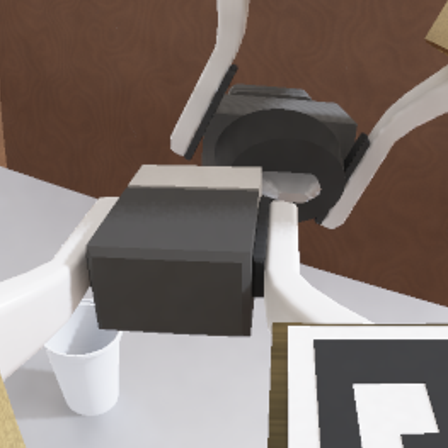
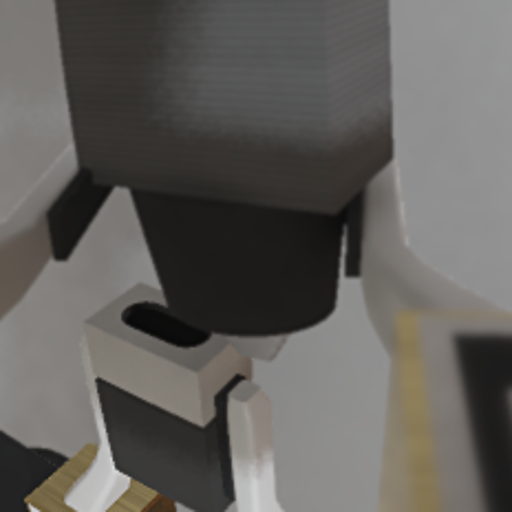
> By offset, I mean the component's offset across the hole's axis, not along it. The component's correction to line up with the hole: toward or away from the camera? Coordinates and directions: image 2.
Away

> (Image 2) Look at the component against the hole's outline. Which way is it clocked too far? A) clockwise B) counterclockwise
B

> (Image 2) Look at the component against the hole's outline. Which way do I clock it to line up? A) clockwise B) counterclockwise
A

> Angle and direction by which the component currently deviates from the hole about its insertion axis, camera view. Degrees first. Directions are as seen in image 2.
4° counterclockwise

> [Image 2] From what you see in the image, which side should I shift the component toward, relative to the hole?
The left

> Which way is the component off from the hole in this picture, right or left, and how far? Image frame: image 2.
Right, 9.1 mm

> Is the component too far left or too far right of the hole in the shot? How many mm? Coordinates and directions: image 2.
Right, 9.1 mm

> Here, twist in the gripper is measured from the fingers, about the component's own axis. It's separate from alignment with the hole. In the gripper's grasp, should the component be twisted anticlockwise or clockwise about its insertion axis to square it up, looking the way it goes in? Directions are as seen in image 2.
Anticlockwise

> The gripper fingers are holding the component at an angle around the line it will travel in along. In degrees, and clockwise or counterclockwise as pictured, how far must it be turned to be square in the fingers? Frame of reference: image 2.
22 degrees, counterclockwise

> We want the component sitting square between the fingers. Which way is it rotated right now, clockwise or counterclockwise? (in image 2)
Right now it's rotated clockwise, by 22°.

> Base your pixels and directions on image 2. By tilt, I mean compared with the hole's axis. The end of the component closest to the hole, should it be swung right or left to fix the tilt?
It should be swung left.

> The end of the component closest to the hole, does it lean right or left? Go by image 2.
It leans right.

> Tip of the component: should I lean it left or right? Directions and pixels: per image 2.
Left.

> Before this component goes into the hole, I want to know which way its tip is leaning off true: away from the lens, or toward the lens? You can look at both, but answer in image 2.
Toward the lens

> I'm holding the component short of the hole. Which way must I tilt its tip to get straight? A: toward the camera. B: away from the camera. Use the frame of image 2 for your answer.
B

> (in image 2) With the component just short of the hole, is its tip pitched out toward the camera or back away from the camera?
Out toward the camera
